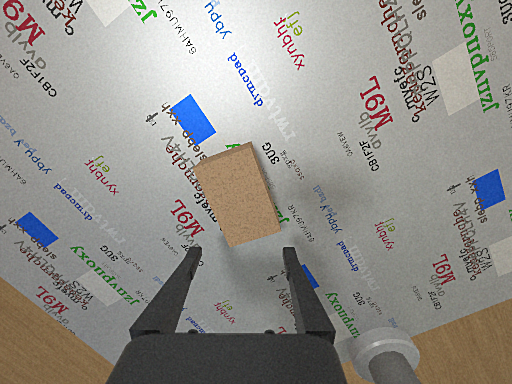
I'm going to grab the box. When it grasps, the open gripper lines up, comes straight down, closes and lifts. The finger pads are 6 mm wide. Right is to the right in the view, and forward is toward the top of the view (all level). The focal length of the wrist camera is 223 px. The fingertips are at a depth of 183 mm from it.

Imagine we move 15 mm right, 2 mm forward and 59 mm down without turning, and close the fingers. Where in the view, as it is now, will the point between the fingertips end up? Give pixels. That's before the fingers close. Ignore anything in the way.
(259, 216)

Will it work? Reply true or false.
false

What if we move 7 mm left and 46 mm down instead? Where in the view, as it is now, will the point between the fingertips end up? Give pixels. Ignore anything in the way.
(238, 224)

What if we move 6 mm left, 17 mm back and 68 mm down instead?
(240, 228)

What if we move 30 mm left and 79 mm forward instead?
(196, 154)
